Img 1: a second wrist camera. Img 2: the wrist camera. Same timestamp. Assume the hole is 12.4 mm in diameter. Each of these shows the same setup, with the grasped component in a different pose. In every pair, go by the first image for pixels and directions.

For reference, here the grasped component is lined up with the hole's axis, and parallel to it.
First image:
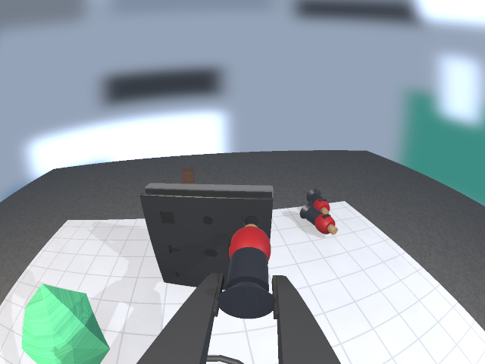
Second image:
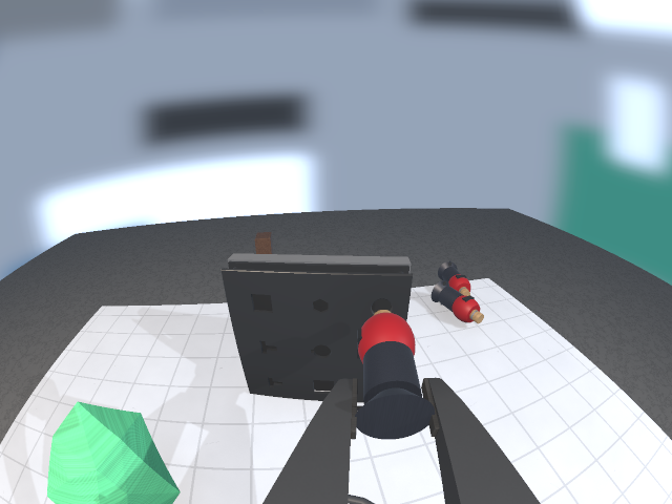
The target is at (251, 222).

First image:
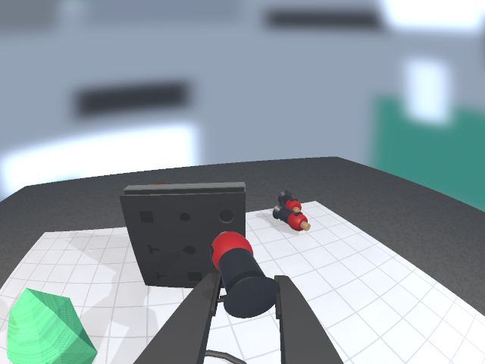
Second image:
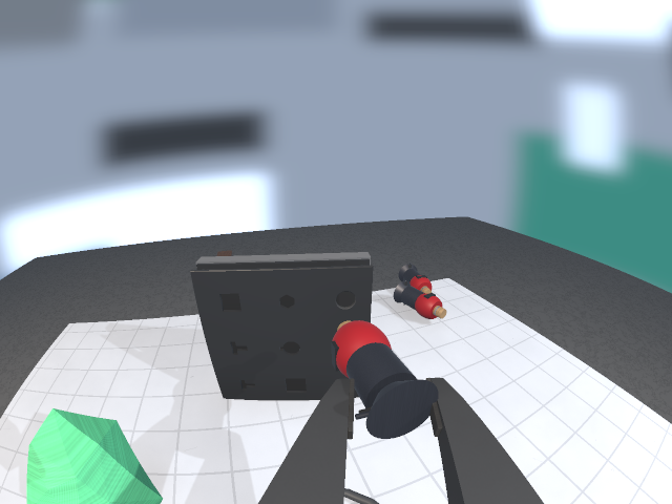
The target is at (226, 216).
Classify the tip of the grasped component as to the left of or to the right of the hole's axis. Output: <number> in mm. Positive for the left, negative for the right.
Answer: 2

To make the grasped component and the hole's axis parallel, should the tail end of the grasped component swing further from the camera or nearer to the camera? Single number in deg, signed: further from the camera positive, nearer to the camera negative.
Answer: 5

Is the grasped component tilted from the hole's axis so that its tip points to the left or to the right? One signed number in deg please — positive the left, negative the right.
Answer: 11

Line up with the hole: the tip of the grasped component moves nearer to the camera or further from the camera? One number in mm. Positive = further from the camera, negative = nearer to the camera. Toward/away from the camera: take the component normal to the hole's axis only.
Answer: -8
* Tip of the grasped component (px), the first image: (224, 238)

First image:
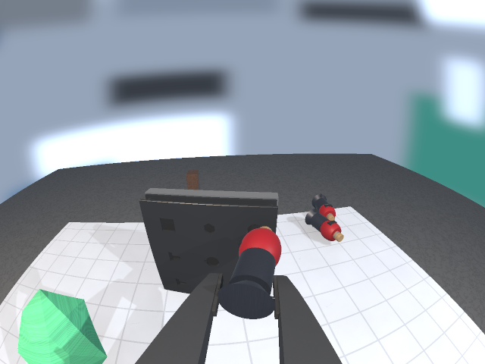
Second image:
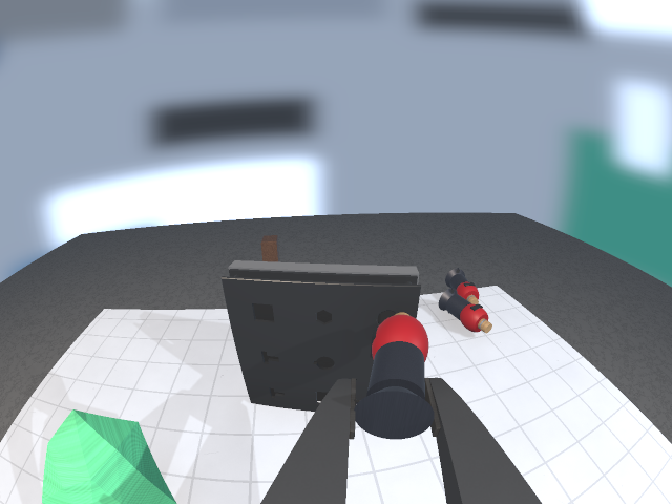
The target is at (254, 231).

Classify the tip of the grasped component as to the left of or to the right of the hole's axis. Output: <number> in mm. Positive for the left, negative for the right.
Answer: -8

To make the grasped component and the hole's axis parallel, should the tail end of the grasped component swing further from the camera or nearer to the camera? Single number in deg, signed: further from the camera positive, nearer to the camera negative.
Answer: 1

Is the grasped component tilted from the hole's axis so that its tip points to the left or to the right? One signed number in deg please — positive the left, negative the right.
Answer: -8

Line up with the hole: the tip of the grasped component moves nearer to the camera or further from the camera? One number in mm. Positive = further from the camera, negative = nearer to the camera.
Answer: 0
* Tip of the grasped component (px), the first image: (265, 232)

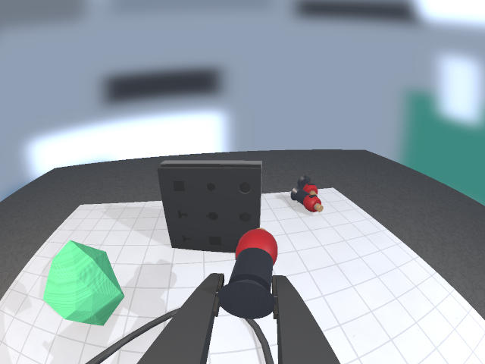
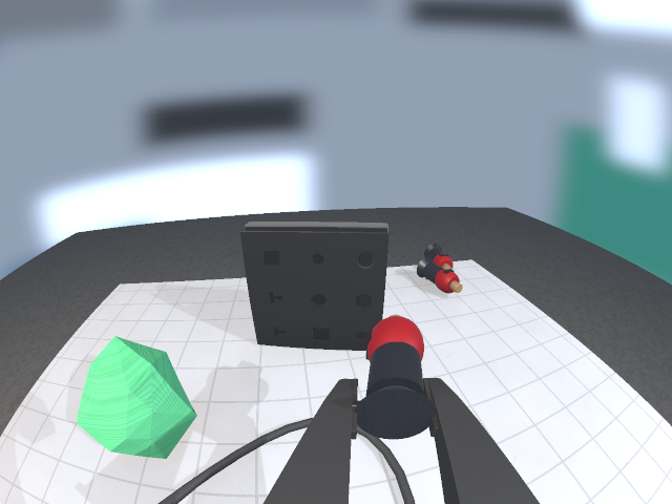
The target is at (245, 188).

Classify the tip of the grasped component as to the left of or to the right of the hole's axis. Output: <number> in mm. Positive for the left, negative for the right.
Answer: -16

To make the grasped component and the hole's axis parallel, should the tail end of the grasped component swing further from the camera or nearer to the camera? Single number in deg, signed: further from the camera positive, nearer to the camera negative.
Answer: 4

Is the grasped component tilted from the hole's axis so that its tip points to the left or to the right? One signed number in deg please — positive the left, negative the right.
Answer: -7

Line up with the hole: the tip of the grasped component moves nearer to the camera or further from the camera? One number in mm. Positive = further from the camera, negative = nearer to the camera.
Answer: -10
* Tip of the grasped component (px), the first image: (260, 233)

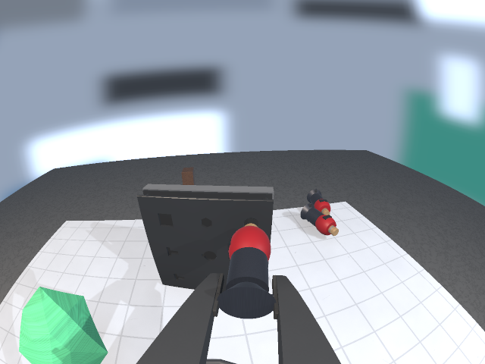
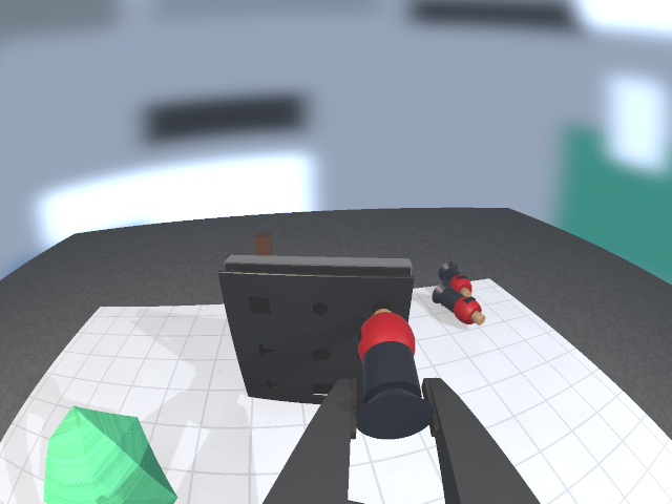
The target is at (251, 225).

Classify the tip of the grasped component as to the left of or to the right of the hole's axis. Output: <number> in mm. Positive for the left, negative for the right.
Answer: 0

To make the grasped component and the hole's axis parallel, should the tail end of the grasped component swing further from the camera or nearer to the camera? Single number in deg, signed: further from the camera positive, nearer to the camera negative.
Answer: 0

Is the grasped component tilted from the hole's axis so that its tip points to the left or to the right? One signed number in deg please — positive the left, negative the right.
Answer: 0

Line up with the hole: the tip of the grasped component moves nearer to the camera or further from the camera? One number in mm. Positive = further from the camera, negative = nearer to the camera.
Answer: 0
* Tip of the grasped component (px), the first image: (250, 229)

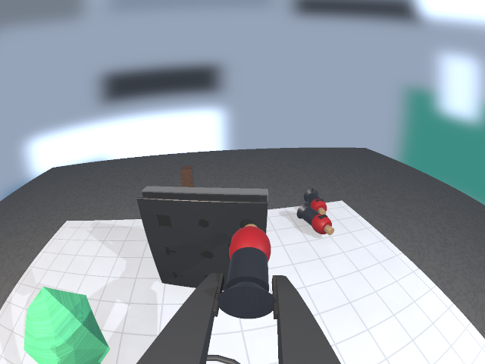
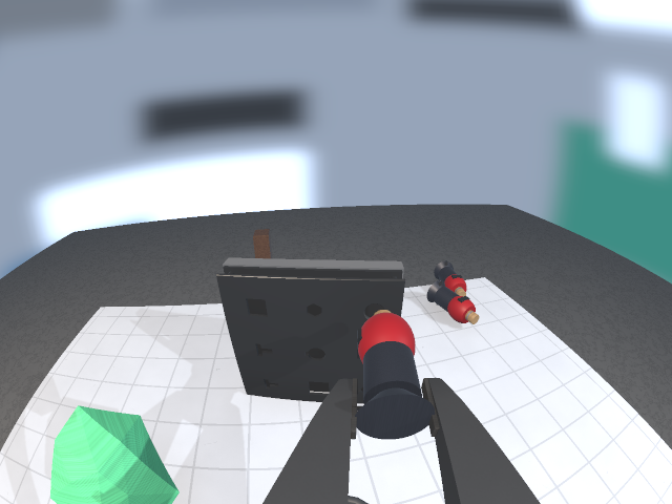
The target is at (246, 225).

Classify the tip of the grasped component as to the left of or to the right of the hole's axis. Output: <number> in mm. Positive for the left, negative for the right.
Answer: -4

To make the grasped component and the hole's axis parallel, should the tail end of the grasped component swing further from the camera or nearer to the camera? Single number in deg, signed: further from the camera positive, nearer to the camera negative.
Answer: 1

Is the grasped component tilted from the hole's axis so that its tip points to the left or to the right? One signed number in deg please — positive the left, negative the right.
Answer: 0

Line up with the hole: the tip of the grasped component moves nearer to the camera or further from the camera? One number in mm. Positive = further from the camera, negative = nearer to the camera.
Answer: 4
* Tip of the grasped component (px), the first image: (250, 229)
